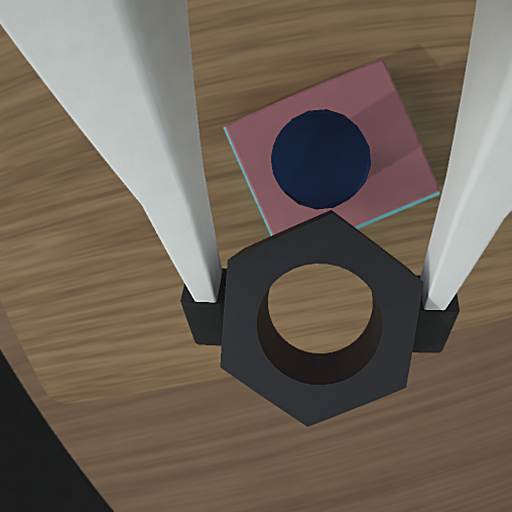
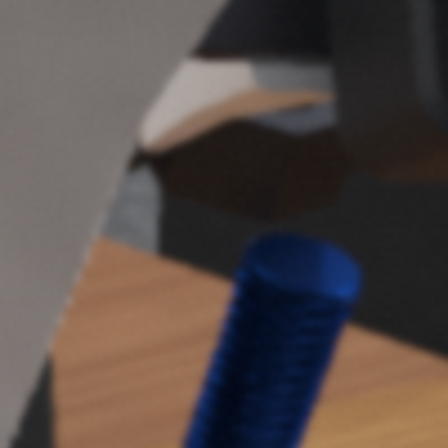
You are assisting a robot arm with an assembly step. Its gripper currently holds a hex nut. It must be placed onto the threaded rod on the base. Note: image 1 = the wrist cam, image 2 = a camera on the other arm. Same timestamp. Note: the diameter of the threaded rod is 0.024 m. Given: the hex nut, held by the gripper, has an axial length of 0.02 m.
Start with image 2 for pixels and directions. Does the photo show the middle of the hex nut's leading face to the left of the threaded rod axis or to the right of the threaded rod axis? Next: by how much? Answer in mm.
left, 19 mm
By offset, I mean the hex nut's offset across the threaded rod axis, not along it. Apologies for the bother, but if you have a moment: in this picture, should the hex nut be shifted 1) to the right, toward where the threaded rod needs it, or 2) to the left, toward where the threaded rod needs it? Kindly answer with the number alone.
1
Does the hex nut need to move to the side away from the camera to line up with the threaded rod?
No
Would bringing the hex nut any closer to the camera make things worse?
No
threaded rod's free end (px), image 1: (320, 158)
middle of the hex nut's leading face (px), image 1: (320, 303)
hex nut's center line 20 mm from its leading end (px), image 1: (319, 325)
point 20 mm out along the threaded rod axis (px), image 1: (319, 151)
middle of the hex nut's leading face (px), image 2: (232, 172)
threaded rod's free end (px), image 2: (304, 261)
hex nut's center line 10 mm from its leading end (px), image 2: (245, 129)
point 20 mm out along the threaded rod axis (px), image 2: (335, 170)
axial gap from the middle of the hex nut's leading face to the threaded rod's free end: 1 mm
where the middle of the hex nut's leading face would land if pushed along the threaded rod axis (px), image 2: (230, 176)
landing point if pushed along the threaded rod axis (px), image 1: (320, 302)
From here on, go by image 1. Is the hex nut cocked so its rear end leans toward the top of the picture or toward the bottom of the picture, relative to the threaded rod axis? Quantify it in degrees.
0 degrees
